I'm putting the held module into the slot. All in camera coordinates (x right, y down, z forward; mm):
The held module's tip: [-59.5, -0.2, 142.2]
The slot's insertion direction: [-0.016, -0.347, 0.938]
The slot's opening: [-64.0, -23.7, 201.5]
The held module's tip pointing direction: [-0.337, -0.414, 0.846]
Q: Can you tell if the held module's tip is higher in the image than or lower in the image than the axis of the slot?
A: Lower

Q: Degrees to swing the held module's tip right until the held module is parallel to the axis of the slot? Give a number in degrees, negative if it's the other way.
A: +18.8

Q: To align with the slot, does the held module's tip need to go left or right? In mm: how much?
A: 3.5 mm left

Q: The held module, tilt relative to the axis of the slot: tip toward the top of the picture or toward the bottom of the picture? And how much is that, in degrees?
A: 5.4° up
